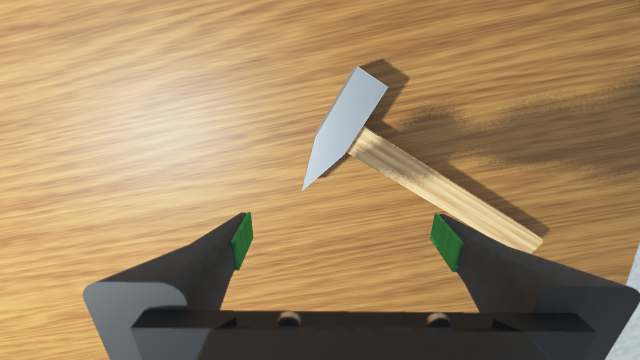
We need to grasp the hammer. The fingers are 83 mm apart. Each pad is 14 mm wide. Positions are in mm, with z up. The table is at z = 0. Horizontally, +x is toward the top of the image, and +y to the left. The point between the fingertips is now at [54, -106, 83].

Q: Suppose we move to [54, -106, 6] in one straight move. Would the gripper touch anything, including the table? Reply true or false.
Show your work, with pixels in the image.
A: Path of the gripper's tip: [342, 225] to [334, 170]
Height above the table: 83 mm to 6 mm
After 67 mm, a finger hits the hammer at [396, 167].
Answer: true

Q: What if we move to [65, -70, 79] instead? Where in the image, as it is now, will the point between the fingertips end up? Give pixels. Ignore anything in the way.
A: [264, 201]

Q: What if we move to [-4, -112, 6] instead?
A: [340, 236]
